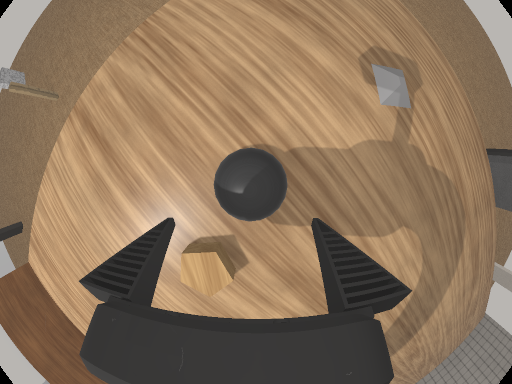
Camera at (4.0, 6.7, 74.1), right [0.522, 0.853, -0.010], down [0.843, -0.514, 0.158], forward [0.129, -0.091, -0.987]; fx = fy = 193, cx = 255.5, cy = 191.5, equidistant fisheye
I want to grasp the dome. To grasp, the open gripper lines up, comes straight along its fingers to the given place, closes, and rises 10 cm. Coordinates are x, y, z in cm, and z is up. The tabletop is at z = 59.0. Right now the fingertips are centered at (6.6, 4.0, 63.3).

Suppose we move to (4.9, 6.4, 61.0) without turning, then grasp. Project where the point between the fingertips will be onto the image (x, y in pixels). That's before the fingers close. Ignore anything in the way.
(260, 174)

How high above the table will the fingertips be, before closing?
2.0 cm

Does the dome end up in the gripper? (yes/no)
no
